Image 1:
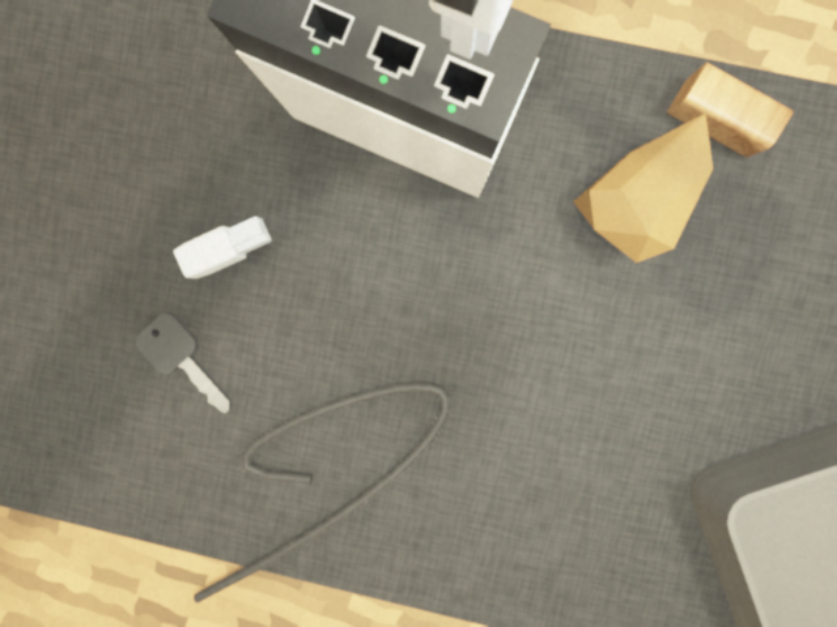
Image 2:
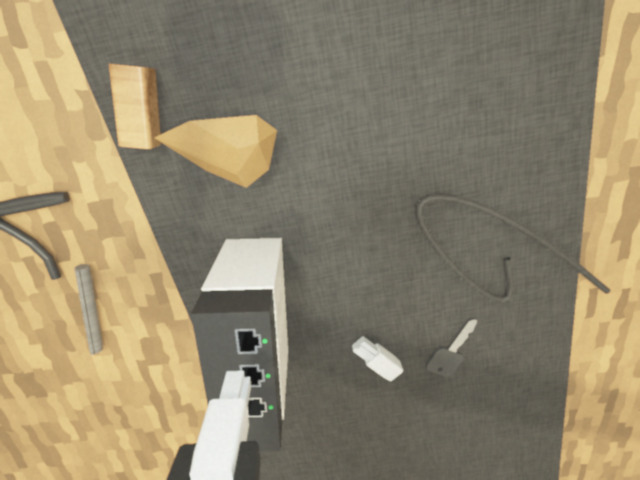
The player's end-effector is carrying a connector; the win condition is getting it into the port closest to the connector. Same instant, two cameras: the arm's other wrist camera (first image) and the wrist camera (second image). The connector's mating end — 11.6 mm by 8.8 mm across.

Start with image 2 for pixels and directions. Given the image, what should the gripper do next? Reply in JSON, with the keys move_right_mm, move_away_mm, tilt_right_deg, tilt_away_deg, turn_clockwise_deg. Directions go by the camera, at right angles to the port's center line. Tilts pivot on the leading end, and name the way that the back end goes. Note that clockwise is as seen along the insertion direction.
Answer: {"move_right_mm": 0.2, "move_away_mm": 0.2, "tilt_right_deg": 0, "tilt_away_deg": 0, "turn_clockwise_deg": 0}
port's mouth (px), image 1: (464, 80)
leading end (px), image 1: (470, 33)
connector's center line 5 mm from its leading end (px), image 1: (471, 21)
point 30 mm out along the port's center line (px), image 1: (470, 21)
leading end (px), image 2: (236, 381)
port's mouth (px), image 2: (246, 341)
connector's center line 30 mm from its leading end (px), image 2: (220, 451)
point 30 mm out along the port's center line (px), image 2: (235, 391)
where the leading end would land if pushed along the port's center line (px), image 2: (246, 341)
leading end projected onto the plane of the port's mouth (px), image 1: (464, 80)
